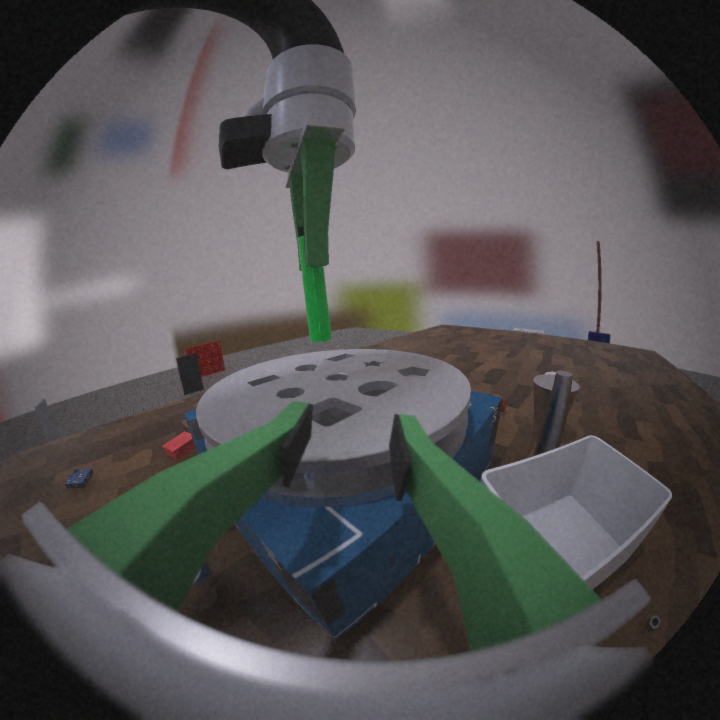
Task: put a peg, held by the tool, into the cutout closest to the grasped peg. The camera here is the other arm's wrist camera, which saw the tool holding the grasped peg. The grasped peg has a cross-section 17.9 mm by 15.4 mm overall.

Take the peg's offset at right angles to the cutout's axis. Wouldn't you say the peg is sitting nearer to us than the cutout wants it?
Yes
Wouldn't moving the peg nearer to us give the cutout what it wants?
No
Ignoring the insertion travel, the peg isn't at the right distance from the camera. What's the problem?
It's too close to the camera.
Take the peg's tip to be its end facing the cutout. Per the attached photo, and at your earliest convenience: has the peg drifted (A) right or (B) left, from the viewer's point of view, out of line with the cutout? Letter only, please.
B
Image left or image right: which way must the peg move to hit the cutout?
Image right
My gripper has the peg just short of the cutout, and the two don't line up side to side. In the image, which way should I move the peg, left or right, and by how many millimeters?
Right, 9 mm
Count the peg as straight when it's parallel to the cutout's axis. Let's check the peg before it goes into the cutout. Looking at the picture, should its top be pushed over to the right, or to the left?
Right
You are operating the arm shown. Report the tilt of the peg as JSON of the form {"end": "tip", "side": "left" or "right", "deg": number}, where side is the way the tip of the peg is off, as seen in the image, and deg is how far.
{"end": "tip", "side": "right", "deg": 3}
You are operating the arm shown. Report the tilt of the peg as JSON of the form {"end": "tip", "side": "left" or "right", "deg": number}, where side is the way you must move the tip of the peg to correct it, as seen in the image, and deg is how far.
{"end": "tip", "side": "left", "deg": 3}
